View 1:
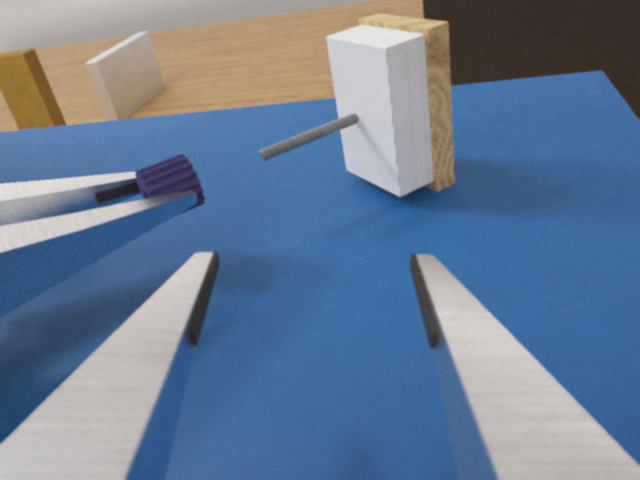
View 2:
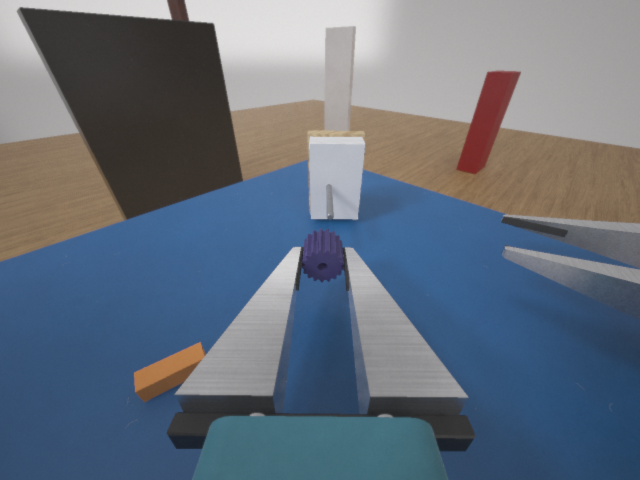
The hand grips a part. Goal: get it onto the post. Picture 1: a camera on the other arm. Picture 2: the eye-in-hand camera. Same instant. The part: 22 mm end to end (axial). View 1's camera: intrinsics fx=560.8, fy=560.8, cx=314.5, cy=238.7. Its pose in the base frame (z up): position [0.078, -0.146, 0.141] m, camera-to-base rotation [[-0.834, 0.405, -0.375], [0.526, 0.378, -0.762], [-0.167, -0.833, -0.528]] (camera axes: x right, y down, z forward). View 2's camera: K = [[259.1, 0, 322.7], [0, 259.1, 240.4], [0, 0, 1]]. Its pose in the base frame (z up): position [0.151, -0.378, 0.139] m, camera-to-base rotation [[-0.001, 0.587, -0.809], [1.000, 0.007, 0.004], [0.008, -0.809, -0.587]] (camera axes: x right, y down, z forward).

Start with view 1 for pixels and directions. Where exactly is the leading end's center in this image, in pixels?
(192, 179)

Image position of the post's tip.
(261, 155)

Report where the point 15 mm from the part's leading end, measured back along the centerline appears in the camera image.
(161, 191)

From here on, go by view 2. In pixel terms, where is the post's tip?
(330, 217)

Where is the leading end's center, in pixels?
(323, 244)

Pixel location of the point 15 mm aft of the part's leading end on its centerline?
(322, 259)

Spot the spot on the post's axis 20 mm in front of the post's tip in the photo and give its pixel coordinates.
(330, 232)

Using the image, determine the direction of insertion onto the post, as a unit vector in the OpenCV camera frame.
[0.00, -0.59, 0.81]

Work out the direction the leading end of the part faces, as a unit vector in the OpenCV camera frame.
[0.01, -0.59, 0.81]

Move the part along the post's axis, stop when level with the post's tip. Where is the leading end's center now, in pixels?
(323, 217)

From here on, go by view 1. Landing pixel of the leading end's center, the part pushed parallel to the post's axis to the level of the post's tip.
(256, 153)

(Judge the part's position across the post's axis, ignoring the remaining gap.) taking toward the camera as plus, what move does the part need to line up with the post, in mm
+5.1 mm

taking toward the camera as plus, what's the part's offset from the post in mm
-5.1 mm

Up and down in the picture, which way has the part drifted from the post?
Up

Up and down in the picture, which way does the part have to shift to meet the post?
Down
